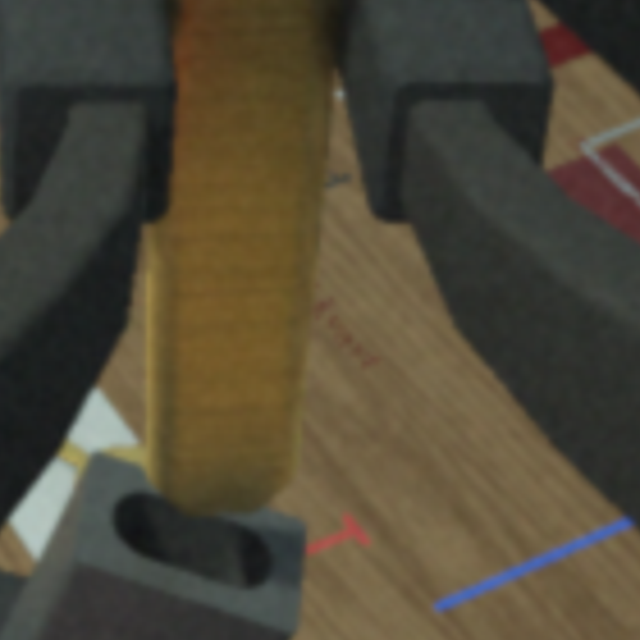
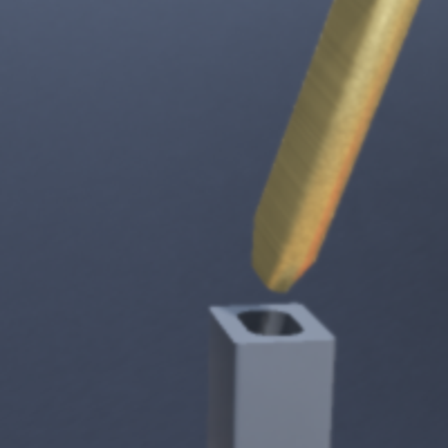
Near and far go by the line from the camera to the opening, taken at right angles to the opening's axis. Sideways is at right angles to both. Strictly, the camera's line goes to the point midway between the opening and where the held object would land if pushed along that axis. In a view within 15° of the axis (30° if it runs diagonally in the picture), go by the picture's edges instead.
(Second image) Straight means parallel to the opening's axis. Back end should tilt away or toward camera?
away
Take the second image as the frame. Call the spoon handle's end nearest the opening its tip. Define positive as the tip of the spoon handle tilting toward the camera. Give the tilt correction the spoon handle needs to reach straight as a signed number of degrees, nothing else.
13.6
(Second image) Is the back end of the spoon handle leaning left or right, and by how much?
Right, 17.8°
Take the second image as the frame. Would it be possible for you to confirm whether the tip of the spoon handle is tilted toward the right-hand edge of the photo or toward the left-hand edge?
It is tilted toward the left-hand edge.
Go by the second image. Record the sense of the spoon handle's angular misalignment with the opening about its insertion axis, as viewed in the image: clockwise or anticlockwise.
anticlockwise
